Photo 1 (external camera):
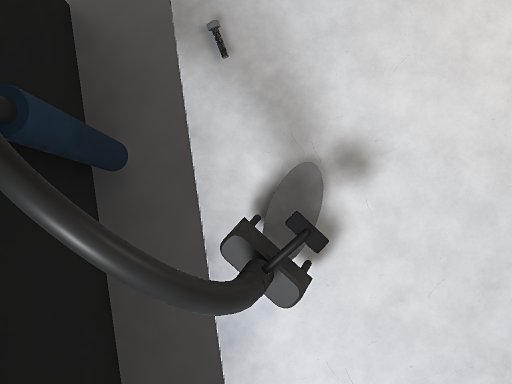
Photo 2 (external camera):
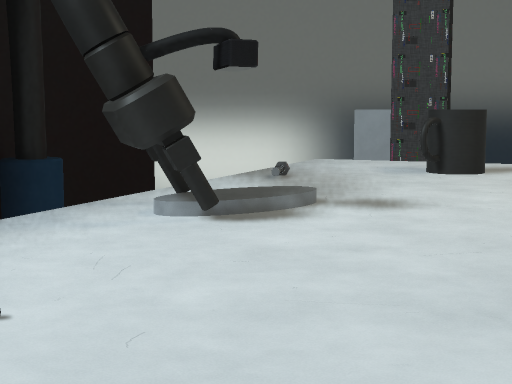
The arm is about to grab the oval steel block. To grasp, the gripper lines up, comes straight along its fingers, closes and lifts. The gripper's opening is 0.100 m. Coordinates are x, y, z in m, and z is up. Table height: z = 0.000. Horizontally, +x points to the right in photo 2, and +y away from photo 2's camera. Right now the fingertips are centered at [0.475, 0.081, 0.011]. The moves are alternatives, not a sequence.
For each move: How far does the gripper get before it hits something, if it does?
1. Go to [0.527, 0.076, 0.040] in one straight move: All the way
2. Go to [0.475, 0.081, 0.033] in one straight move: All the way
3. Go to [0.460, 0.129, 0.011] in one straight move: About 0.018 m
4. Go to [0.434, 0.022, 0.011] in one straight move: All the way
